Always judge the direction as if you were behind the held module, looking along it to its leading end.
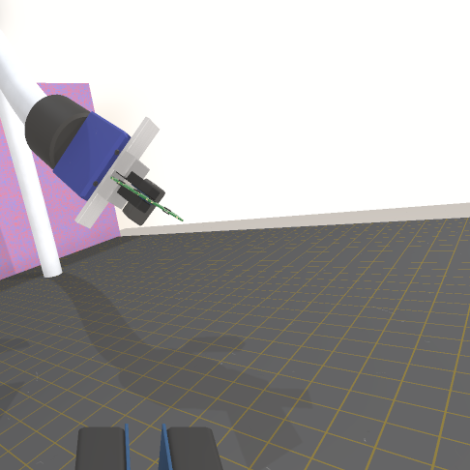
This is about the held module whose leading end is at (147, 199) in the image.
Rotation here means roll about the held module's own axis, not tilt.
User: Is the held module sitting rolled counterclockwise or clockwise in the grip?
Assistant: clockwise

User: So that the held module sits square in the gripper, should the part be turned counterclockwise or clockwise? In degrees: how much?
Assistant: counterclockwise, 5°
